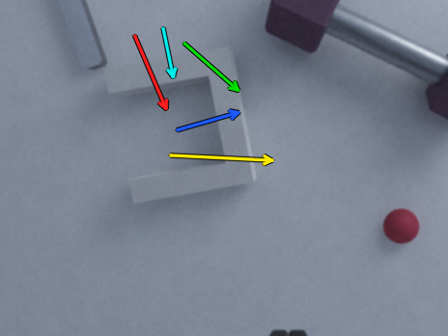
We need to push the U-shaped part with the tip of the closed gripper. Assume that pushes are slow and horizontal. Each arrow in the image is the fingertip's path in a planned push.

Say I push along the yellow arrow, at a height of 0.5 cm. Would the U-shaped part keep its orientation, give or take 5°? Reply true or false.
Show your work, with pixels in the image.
The push goes from [170, 155] to [271, 160].
In the image, it goes mostly right.
The center of mass is at [196, 124].
The push's line passes below the center of mass.
Pushing right, below the center of mass, turns it counterclockwise.
Answer: false
